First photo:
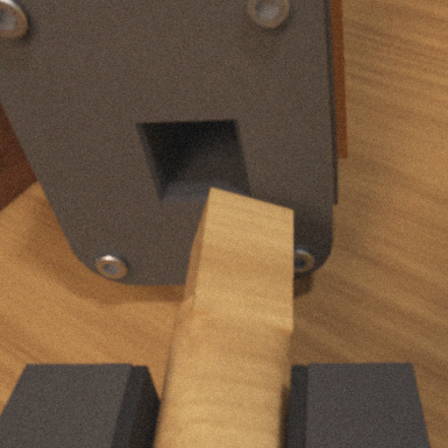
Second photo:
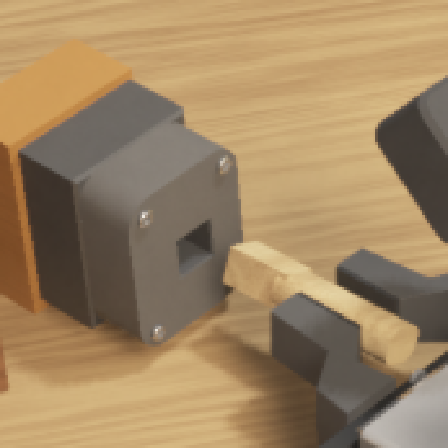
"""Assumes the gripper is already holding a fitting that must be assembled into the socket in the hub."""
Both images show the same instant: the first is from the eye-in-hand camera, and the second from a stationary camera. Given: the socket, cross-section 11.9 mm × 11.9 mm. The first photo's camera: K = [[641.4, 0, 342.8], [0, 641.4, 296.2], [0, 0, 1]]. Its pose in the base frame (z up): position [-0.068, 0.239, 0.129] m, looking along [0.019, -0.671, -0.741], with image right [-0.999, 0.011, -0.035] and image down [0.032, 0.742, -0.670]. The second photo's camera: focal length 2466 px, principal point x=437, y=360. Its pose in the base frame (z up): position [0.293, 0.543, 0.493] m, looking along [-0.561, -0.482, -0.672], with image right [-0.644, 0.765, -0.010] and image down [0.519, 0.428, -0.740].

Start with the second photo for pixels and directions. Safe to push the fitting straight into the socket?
Not yet. Turn the fitting 24° counterclockwise, as seen from its tail end. Shift the fitting 0.0028 m down in the image and 0.0067 m towards the camera. Then slide it straight in.

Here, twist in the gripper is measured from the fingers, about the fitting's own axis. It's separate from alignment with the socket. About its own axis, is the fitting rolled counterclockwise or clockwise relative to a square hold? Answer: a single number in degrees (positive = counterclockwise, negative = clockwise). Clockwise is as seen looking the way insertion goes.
-22
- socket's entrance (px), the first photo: x=196, y=163
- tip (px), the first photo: x=241, y=227
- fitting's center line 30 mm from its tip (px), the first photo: x=223, y=434
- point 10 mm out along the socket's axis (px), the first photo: x=185, y=212
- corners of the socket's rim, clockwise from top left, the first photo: x=140, y=126, x=233, y=123, x=247, y=196, x=163, y=199
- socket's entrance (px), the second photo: x=195, y=248
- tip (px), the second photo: x=238, y=260
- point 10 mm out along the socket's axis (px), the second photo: x=222, y=264
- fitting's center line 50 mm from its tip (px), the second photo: x=385, y=337
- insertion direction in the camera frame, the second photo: [-0.76, -0.43, 0.48]
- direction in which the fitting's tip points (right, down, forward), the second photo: [-0.79, -0.41, 0.46]
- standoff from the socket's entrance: 0.0093 m
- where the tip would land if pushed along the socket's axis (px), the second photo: x=213, y=246
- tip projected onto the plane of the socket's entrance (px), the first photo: x=248, y=182
